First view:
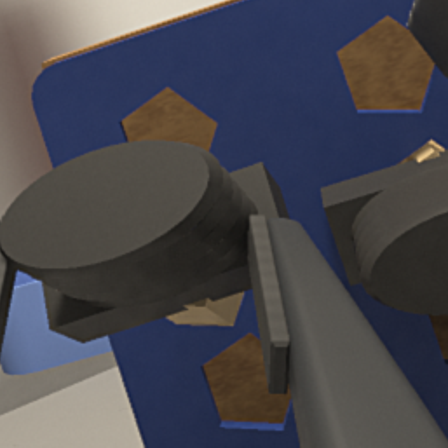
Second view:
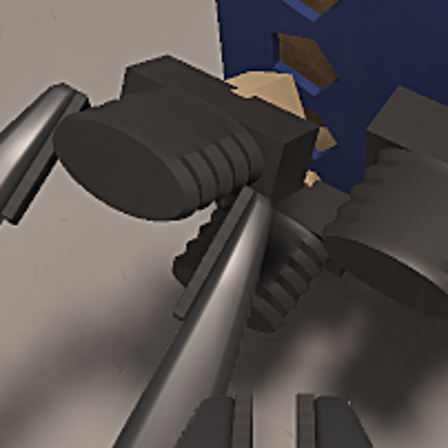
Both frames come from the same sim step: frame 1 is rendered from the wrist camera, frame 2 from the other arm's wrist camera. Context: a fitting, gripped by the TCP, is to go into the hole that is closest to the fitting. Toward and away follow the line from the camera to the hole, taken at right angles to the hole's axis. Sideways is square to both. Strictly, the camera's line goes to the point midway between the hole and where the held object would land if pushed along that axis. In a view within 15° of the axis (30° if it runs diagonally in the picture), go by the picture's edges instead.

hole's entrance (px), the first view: [209, 261]
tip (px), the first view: [208, 284]
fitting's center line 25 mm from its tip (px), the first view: [166, 252]
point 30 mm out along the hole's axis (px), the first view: [195, 320]
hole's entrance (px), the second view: [302, 63]
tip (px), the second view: [274, 102]
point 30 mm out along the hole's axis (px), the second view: [226, 154]
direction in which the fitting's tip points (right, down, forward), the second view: [0.50, -0.20, 0.84]
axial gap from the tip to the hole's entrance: 12.7 mm
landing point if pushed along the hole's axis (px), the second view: [305, 65]
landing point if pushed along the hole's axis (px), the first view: [213, 262]
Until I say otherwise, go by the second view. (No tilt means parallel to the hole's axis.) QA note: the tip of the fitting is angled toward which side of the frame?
Right
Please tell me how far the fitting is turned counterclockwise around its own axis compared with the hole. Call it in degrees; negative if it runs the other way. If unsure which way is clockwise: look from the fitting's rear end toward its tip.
1
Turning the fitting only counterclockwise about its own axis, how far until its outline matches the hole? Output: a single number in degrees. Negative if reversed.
-1
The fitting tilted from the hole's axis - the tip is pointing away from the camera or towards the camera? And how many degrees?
27 degrees away
